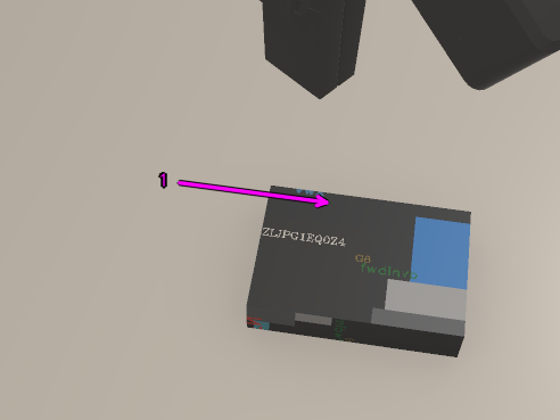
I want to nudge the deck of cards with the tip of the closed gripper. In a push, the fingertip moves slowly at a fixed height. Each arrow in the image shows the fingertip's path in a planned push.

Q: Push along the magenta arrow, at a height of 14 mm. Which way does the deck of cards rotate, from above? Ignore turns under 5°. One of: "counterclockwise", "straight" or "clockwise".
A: clockwise

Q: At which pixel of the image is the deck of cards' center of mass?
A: (360, 268)

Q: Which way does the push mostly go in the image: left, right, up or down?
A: right
